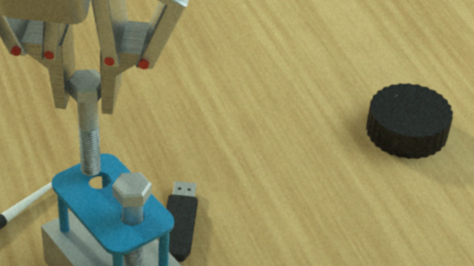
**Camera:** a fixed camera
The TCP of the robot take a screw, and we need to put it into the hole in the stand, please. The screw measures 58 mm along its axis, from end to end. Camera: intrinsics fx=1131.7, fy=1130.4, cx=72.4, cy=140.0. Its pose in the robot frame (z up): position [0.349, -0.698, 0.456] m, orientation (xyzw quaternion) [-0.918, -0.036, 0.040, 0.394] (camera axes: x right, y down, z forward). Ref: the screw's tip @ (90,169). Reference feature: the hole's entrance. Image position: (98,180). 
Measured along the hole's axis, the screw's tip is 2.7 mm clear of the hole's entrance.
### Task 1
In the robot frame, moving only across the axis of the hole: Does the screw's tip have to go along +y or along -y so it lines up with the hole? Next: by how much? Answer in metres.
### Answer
-y, 0.005 m
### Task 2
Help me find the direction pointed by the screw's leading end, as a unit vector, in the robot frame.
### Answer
[0.00, 0.00, -1.00]
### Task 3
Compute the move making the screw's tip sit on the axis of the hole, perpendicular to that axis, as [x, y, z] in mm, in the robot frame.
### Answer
[4.3, -4.5, 0.0]
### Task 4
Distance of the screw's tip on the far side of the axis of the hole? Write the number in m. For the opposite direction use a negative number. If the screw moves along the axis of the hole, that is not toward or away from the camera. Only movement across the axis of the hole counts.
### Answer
0.005
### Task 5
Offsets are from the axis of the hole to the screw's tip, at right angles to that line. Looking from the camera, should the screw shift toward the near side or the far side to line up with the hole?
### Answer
Near side
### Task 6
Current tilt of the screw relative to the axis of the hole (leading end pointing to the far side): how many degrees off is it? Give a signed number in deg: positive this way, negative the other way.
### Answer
0
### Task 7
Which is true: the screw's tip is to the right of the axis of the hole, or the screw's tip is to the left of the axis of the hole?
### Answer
left
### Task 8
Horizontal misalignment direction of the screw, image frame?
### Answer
left
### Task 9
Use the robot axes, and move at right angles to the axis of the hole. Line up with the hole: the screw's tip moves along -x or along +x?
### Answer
+x
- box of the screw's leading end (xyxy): [81, 162, 100, 176]
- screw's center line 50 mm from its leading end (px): (87,92)
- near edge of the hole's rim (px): (99,187)
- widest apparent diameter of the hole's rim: 21 px
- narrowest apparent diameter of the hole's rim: 15 px
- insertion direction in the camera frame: [0.05, 0.73, 0.69]
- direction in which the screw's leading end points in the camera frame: [0.05, 0.73, 0.69]
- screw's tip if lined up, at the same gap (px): (98,176)
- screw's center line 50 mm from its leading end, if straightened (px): (87,92)
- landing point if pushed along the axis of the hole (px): (91,173)
